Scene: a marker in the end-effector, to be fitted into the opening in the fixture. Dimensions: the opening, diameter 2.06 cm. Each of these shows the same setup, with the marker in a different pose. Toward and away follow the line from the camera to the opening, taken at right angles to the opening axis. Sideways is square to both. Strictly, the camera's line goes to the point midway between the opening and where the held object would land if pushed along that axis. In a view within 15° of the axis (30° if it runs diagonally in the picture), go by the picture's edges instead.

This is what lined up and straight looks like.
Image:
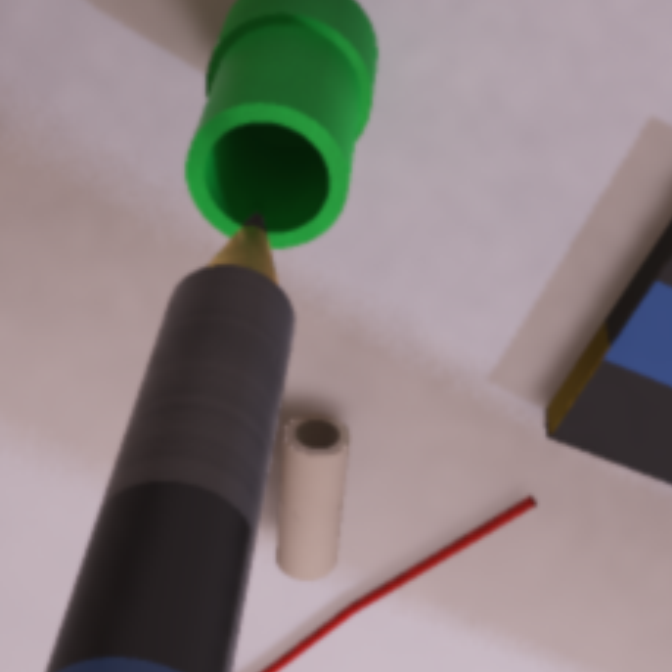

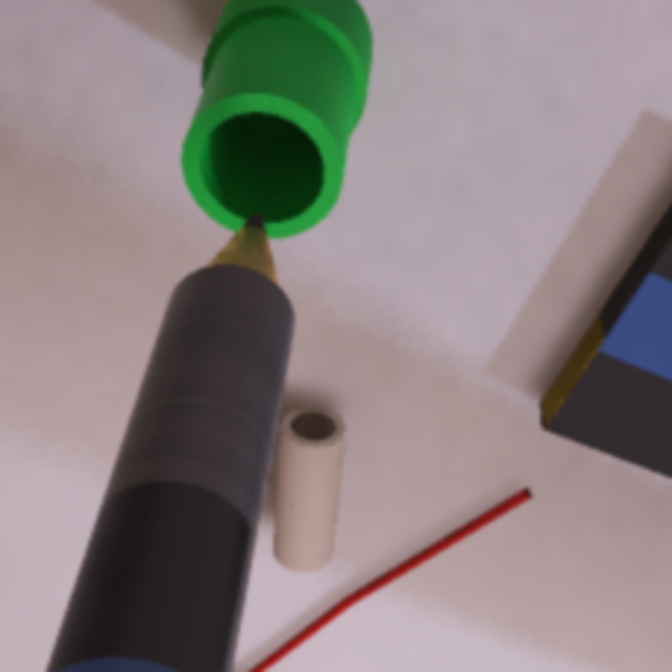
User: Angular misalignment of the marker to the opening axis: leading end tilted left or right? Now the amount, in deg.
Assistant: 0°
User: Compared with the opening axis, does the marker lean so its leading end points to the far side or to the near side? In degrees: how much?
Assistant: 0°
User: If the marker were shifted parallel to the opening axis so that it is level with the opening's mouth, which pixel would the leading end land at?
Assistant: (269, 172)

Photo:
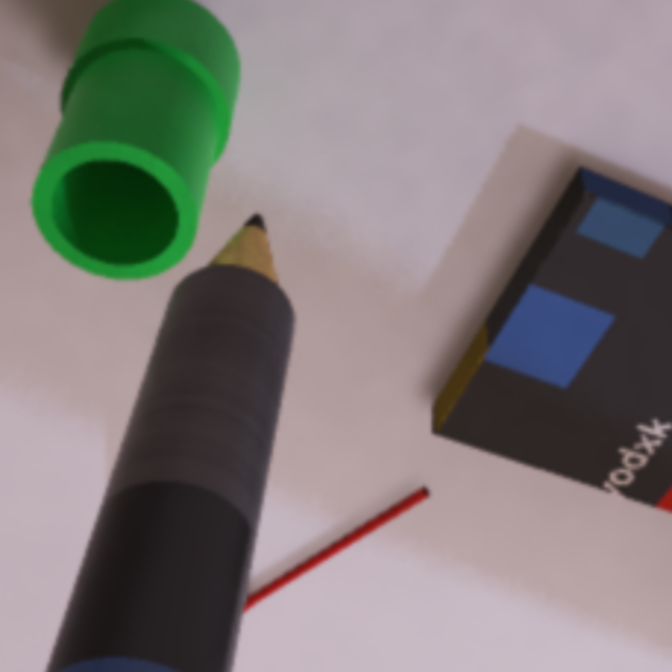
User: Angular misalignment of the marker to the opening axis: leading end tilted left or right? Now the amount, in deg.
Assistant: Right, 3°
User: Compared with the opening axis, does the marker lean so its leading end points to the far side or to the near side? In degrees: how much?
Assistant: Far side, 2°
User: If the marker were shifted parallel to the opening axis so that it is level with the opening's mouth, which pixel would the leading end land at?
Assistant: (262, 182)

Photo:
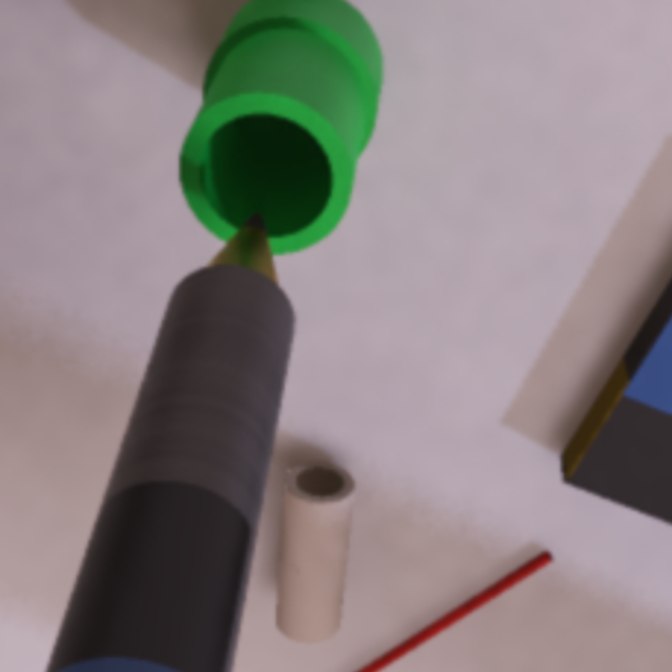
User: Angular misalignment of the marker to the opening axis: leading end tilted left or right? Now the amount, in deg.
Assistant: Left, 2°
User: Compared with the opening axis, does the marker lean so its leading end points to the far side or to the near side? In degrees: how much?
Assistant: Near side, 5°
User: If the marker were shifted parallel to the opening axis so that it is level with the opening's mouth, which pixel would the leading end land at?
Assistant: (258, 215)

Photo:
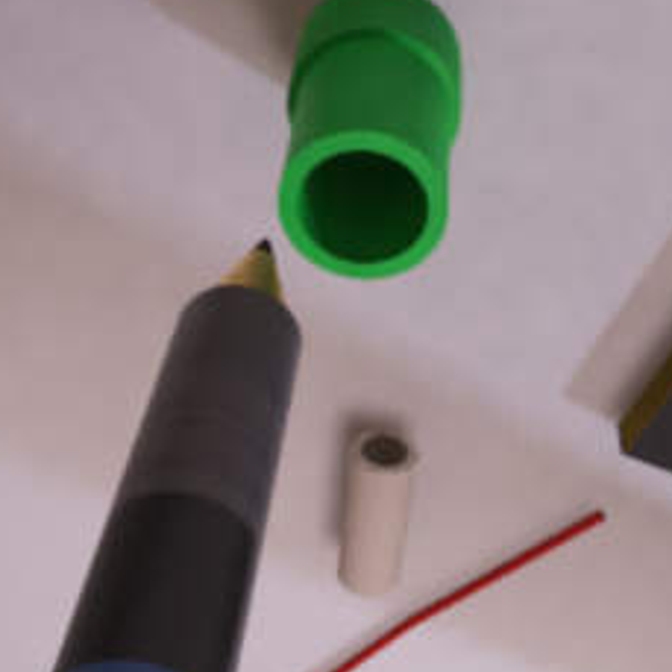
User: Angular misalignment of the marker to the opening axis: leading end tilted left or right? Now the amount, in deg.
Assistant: Right, 1°
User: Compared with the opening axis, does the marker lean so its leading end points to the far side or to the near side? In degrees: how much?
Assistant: Far side, 4°
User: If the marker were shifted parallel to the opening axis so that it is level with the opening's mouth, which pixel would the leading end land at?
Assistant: (266, 239)

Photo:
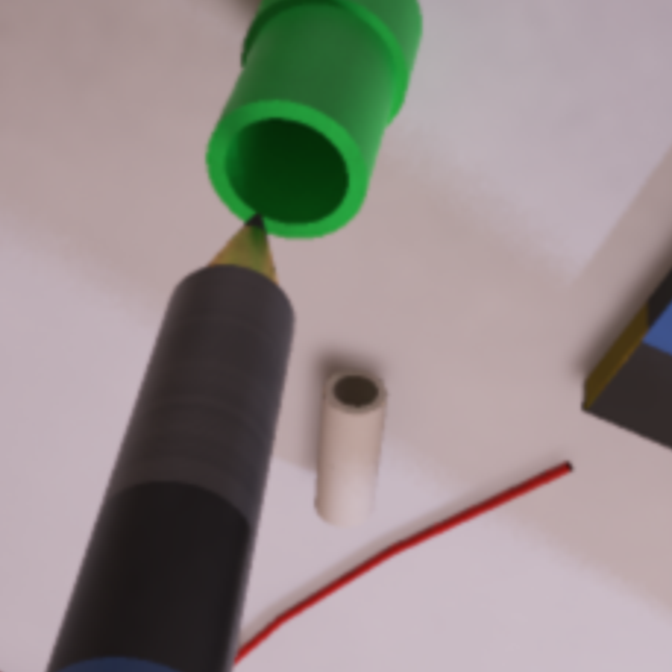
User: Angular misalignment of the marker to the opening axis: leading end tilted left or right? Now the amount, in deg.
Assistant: Left, 3°
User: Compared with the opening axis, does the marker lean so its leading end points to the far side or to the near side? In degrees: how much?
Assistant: Far side, 8°
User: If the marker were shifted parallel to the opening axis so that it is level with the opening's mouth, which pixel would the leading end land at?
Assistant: (275, 172)

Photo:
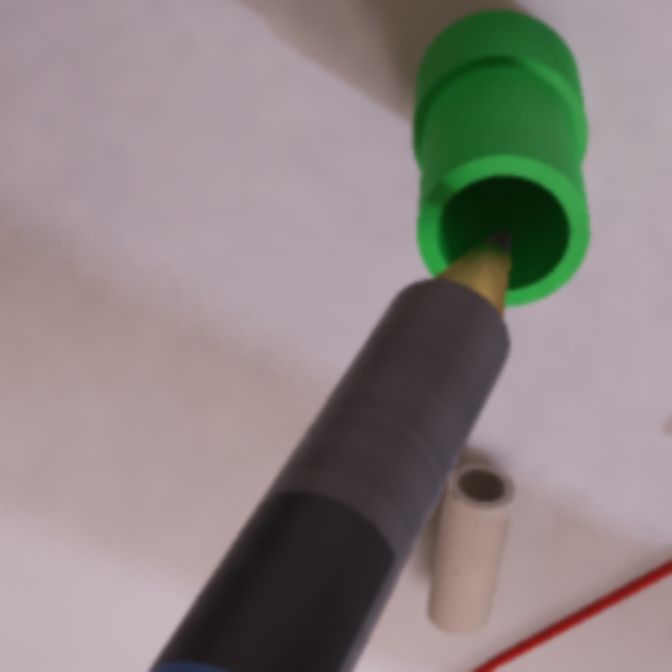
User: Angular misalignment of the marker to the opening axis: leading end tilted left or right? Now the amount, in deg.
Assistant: Right, 17°
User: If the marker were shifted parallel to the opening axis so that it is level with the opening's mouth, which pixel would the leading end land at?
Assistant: (504, 229)

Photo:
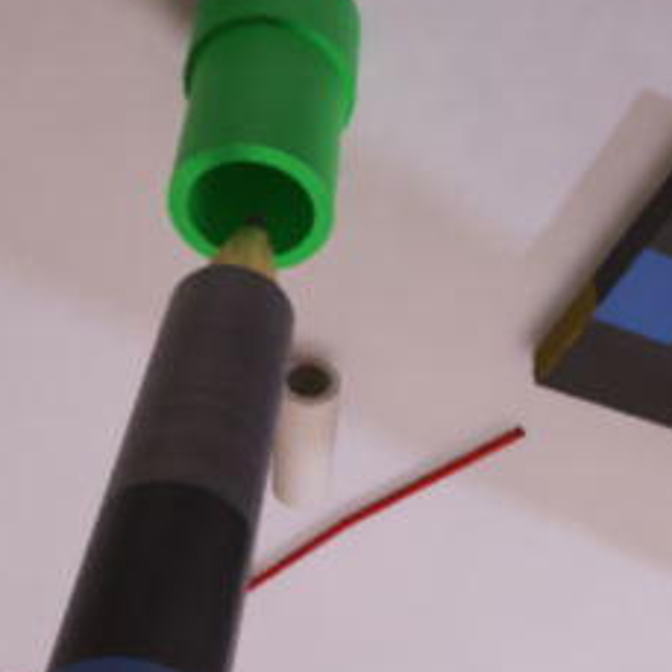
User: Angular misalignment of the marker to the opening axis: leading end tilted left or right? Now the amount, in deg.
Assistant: Right, 3°
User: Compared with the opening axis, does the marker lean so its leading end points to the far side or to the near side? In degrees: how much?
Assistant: Far side, 11°
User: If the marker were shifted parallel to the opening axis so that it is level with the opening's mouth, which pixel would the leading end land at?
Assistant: (261, 192)
